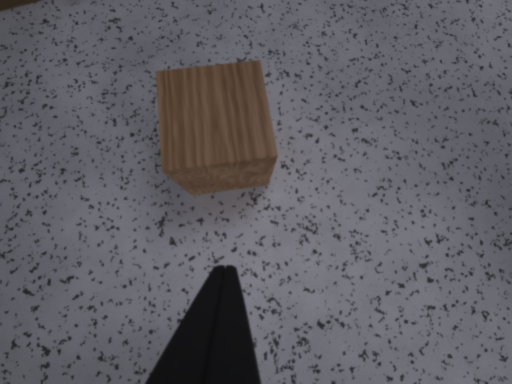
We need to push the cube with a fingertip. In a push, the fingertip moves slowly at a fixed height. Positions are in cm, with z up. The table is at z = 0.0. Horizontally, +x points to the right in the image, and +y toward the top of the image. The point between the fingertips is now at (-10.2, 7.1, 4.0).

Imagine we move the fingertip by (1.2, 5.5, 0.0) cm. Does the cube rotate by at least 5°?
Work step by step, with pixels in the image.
The push goes from (225, 270) to (256, 146).
In the image, it goes mostly up.
The center of mass is at (221, 137). Projected to the push's height, it's at (217, 122).
The push's line passes right of the center of mass.
Pushing up, right of the center of mass, turns it counterclockwise.
Answer: Yes.

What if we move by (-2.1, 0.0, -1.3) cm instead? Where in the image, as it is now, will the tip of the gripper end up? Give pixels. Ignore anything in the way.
(182, 266)
